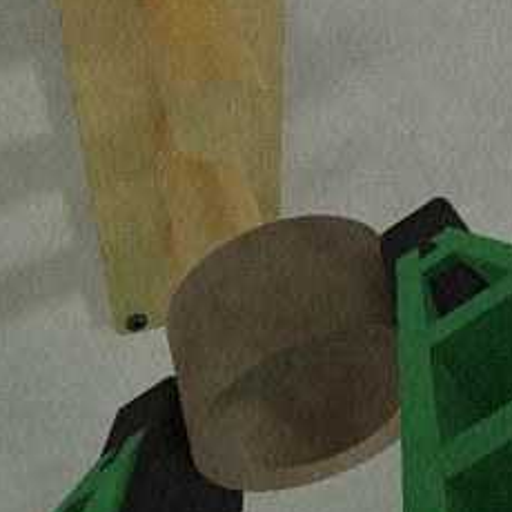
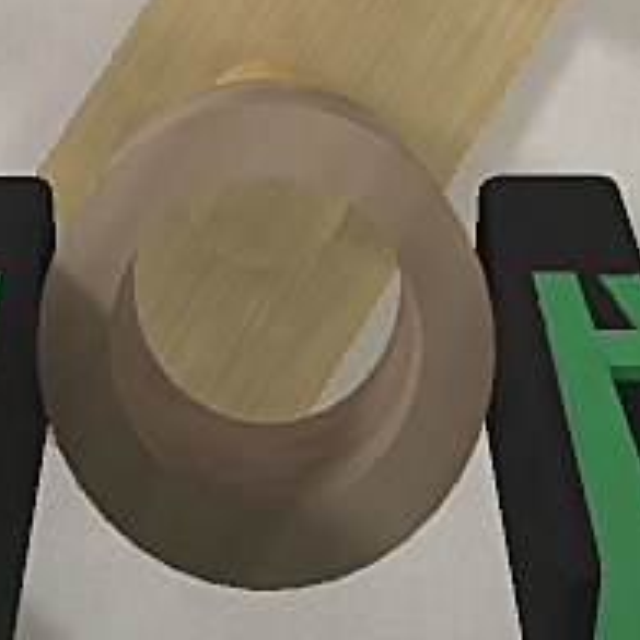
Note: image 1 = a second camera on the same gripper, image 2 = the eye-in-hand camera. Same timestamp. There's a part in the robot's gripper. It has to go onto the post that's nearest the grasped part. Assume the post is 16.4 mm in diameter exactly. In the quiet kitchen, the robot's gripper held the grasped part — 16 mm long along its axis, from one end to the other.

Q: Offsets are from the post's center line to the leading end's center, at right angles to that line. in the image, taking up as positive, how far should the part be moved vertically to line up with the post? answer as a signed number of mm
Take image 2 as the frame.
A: +1.4 mm

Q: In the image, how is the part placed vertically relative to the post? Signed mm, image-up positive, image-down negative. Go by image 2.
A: -1.4 mm
